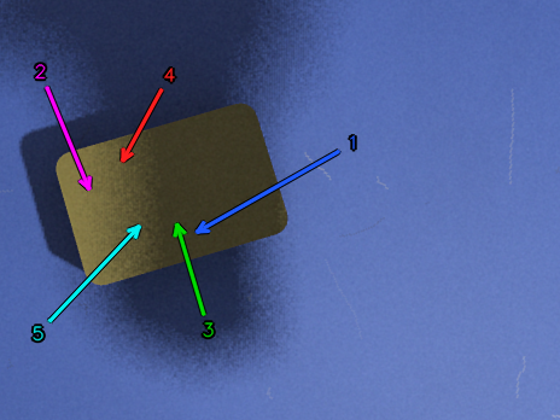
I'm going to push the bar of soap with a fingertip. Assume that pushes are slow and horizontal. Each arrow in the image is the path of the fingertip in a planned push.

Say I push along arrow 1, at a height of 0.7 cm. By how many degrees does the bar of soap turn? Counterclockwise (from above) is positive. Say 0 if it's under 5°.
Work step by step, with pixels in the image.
The push goes from (338, 151) to (197, 231).
In the image, it goes mostly left.
The center of mass is at (168, 193).
The push's line passes below the center of mass.
Pushing left, below the center of mass, turns it clockwise.
Answer: -24
